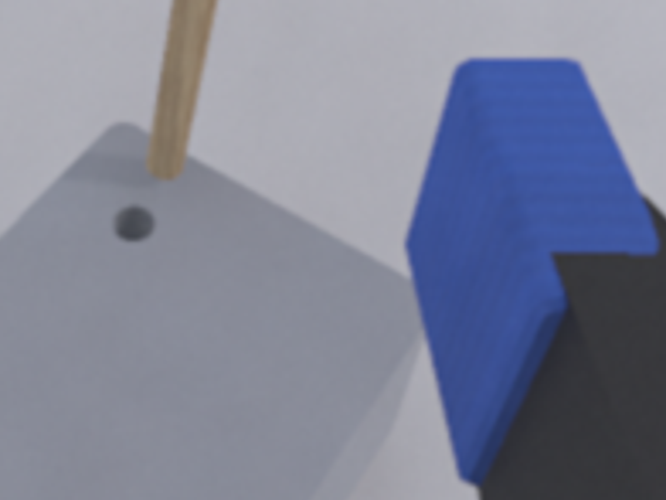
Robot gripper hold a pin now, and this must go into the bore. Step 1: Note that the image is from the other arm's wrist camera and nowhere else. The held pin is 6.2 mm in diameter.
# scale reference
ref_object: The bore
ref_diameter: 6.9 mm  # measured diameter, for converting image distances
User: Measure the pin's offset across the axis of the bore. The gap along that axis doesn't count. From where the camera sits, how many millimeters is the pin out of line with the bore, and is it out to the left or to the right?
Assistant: 5.6 mm, to the right

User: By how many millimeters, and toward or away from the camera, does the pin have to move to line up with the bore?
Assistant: 9.4 mm toward the camera.

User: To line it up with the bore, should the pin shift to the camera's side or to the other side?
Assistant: the camera's side

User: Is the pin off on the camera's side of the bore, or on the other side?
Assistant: the other side

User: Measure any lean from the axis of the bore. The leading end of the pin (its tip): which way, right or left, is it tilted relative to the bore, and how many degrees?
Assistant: Left, 7.6°

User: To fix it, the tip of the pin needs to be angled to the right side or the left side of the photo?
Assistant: It needs to be angled to the right side.

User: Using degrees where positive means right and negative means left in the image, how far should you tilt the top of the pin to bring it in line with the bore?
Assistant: -7.6°
